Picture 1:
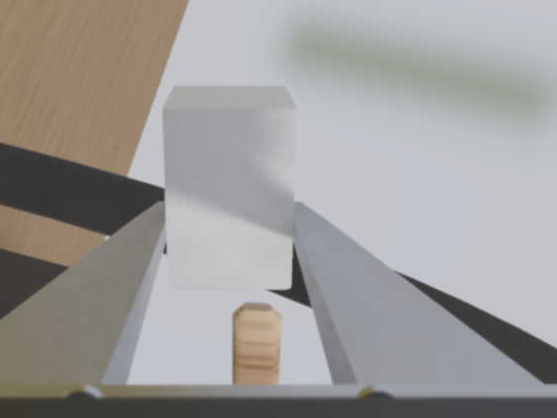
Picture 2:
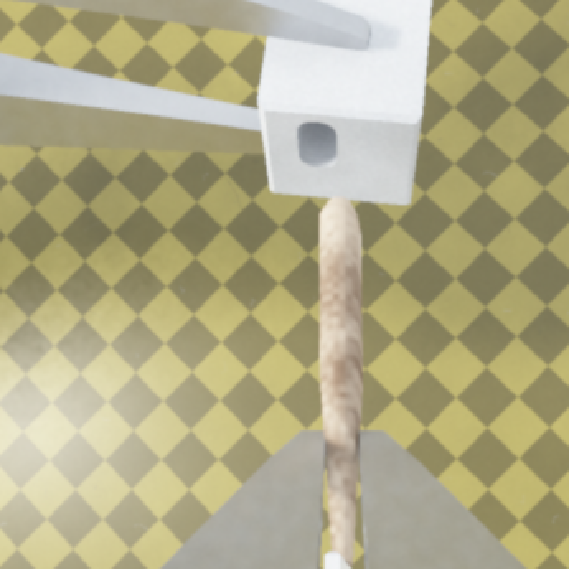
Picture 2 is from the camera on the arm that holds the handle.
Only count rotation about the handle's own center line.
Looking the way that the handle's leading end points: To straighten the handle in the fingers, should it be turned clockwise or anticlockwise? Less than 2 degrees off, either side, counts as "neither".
clockwise
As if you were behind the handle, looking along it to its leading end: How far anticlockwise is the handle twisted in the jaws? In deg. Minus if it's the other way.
6.5
